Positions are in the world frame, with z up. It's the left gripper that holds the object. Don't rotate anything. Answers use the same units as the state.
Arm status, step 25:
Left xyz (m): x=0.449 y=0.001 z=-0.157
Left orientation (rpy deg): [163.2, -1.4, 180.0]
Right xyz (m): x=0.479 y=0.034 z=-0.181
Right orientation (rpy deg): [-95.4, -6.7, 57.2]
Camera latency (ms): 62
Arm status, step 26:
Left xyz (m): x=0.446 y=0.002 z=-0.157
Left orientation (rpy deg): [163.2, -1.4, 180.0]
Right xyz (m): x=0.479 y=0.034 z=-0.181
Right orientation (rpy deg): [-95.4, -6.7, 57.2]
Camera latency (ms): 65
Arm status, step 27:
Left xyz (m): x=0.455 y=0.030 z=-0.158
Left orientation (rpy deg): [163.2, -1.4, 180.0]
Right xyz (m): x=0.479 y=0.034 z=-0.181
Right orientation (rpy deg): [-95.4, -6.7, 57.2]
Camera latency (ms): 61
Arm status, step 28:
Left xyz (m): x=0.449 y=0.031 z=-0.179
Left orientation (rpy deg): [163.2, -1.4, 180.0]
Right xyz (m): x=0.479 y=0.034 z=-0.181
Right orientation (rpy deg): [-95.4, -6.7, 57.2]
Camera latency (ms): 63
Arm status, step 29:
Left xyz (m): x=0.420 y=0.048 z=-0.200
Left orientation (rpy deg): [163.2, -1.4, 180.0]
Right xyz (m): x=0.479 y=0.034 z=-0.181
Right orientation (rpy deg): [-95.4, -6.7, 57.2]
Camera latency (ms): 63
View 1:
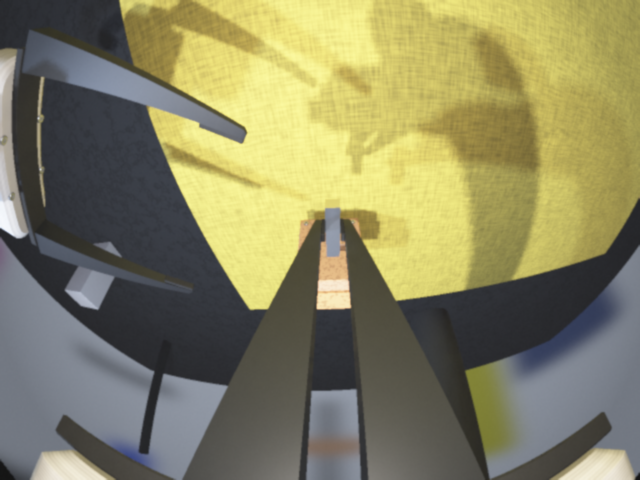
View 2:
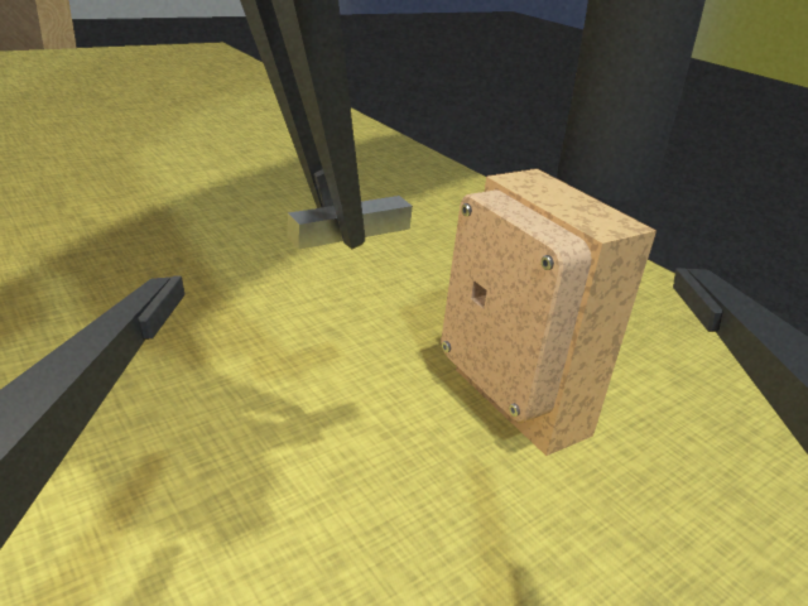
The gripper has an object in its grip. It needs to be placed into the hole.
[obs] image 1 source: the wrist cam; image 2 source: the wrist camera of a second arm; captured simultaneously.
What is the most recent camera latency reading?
63 ms

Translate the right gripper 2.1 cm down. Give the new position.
x=0.479 y=0.034 z=-0.202
